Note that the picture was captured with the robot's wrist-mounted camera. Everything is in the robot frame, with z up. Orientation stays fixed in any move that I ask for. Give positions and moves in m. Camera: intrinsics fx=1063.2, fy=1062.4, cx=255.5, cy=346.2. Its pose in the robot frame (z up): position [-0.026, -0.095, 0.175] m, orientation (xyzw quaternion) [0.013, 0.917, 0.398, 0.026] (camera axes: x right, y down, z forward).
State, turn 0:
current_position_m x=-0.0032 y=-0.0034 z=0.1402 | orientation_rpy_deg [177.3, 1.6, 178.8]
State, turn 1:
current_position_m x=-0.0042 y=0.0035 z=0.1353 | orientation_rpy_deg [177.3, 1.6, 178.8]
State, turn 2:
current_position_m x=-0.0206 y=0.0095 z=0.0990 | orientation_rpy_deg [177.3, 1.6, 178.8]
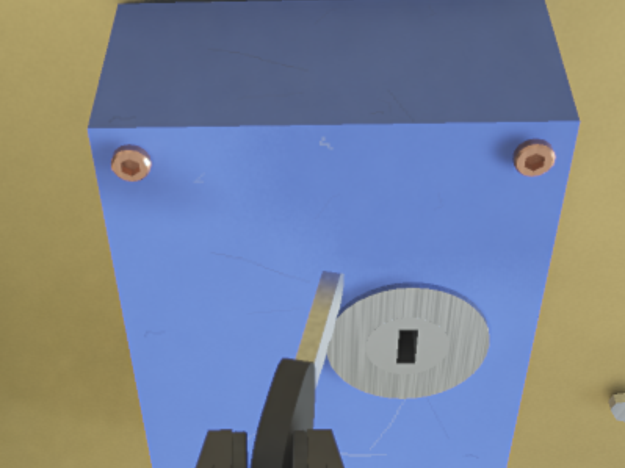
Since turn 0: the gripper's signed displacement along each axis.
x=-0.0174 y=0.0129 z=-0.0412

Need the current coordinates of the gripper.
x=-0.0206 y=0.0095 z=0.0990
